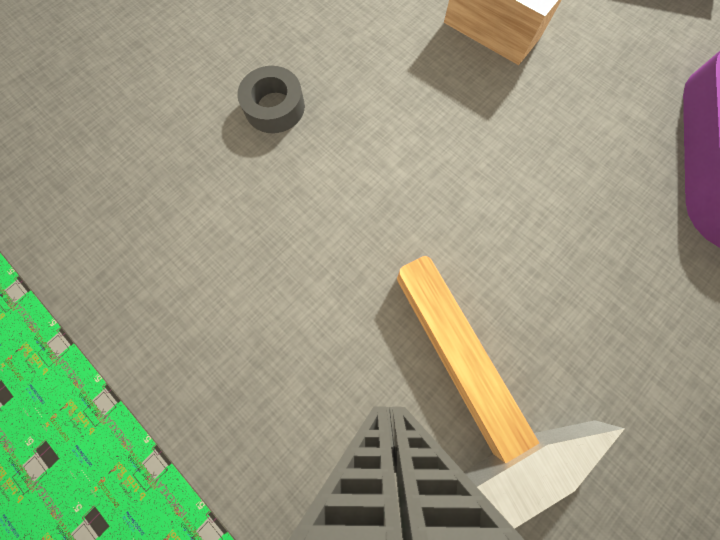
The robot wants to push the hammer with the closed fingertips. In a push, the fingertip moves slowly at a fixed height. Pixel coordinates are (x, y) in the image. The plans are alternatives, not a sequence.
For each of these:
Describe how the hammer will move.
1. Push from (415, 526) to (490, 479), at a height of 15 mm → It slides along with almost no turn.
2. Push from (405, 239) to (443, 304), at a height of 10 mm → It slides along with almost no turn.
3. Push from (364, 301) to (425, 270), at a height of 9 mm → It slides, and turns clockwise by about 10° (seen from above).
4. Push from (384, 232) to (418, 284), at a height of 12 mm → It slides along with almost no turn.
